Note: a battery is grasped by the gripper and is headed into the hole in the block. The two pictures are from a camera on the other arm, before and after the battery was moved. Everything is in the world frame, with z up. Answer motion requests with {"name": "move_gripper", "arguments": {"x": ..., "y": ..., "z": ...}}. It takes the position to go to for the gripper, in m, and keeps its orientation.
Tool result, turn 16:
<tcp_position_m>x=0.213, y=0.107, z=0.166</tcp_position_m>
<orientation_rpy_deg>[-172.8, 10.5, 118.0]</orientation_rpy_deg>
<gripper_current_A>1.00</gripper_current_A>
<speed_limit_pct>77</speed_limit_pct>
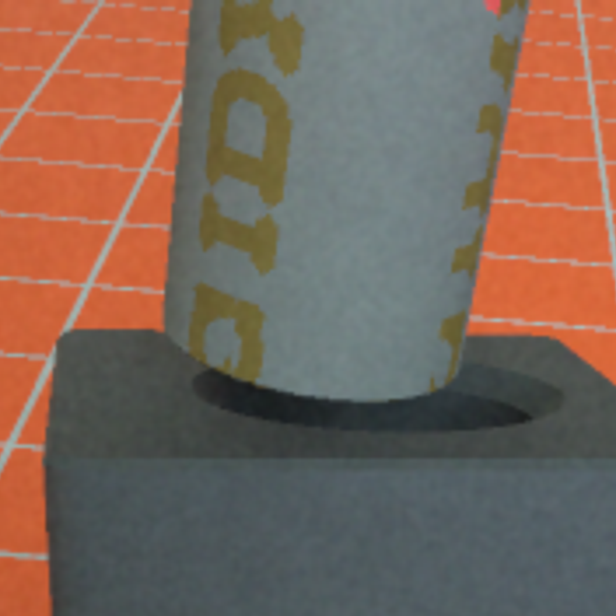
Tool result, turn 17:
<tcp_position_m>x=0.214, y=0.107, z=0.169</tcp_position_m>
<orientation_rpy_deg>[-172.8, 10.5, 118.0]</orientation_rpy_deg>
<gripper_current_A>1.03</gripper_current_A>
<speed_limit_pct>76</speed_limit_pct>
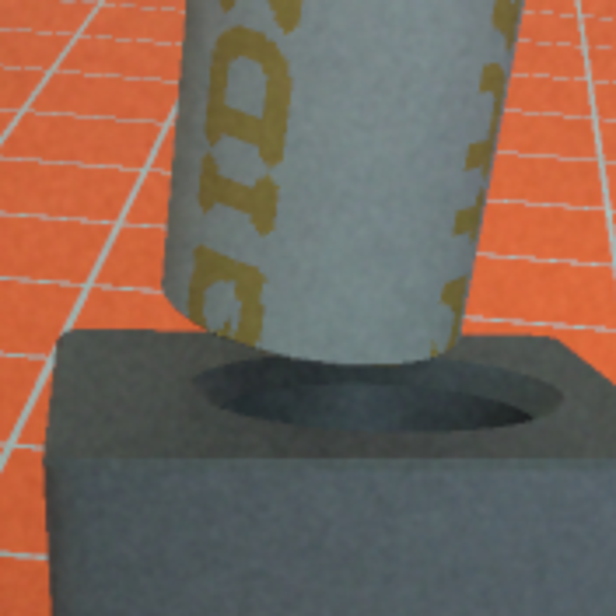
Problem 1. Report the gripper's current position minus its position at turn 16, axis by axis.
x=0.001, y=0.000, z=0.003
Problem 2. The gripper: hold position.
{"name": "move_gripper", "arguments": {"x": 0.214, "y": 0.107, "z": 0.169}}
